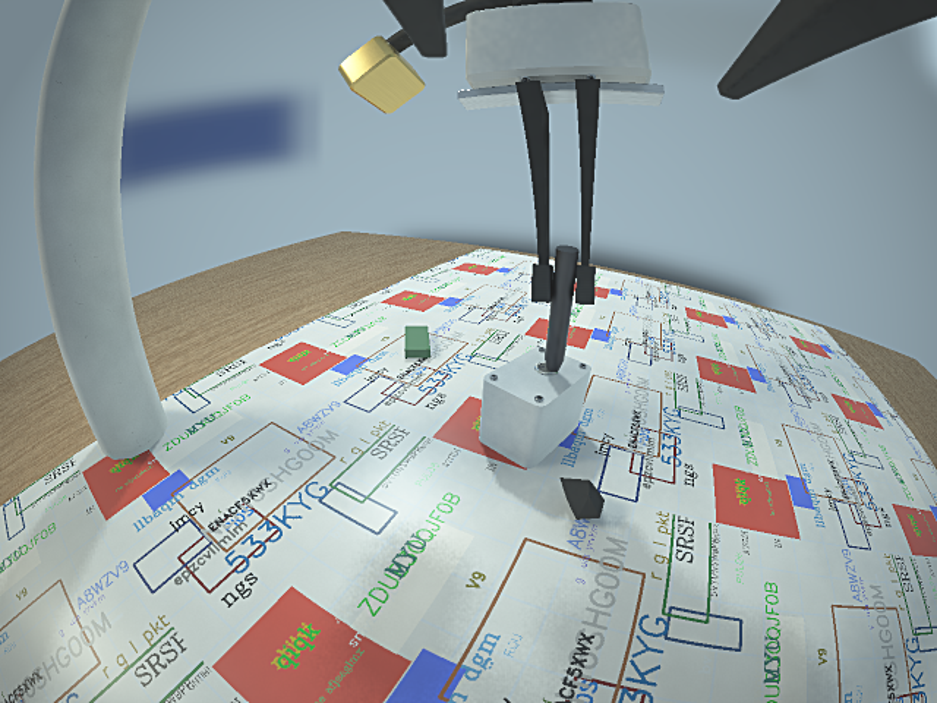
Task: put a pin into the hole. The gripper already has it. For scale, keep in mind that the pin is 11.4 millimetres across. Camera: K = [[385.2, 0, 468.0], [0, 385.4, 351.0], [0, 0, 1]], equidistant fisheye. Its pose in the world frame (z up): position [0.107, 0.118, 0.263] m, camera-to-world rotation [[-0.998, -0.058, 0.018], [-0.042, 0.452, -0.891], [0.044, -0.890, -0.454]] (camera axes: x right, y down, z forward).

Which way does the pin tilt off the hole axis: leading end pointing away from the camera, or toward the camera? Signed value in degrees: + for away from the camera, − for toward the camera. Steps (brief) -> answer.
If it were straight, the pin would be seen about 62° from end-on
It's seen about 56° from end-on
Its rear end leans 62 - 56 = 6° toward the camera, so its leading end points away from the camera
=> +6
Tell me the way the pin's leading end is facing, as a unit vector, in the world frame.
[-0.04, -0.10, -0.99]
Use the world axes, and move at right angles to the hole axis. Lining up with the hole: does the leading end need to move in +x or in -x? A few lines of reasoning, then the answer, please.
Move right ≈ -3.5 mm, along [-0.98, 0.22, 0.00]
Move away from the camera ≈ 2.7 mm, along [-0.22, -0.98, 0.00]
x: -3.5 × -0.98 + 2.7 × -0.22 = 2.8 mm
=> +x
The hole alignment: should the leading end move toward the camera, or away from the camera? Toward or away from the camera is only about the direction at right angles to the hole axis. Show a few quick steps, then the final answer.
Leading end at (552, 368), hole at (546, 367)
Gap along the axis ≈ 1.7 mm
Pushed straight in, it lands at (552, 370)
Its miss has a component of 2.2 px toward the camera
Scale that way ≈ 0.82 px/mm
Offset = 2.2 / 0.82 = 2.7 mm
=> Away
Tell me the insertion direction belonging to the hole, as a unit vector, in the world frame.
[0.00, 0.00, -1.00]
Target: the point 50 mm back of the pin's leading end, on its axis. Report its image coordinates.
(563, 287)
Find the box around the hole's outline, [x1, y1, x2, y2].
[536, 362, 556, 372]
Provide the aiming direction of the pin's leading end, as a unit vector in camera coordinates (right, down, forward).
[0.00, 0.84, 0.54]
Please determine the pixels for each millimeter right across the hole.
1.7
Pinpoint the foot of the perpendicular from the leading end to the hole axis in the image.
(547, 365)
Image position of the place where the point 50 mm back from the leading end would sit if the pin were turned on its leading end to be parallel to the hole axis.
(565, 284)
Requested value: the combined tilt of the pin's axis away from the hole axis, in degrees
6°
